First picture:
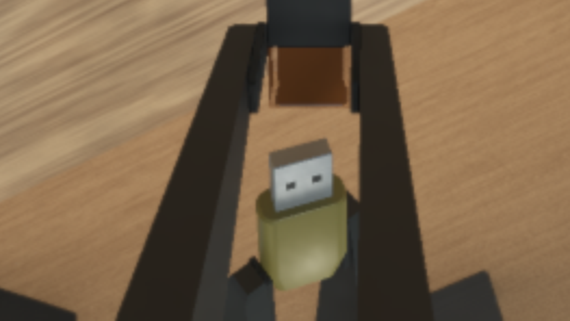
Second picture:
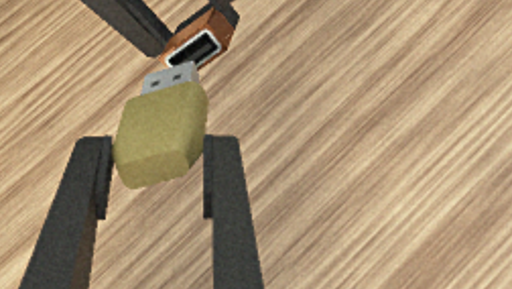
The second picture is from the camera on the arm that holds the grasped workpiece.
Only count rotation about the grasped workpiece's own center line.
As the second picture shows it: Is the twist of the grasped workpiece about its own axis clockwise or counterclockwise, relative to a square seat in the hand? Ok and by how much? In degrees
counterclockwise, 20°

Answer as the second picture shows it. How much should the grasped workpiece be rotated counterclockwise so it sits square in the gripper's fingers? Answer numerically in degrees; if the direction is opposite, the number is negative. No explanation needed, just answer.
-20

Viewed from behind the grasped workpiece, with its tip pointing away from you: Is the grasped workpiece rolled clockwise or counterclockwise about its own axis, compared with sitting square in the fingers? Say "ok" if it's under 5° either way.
counterclockwise

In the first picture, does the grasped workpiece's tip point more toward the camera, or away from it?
toward
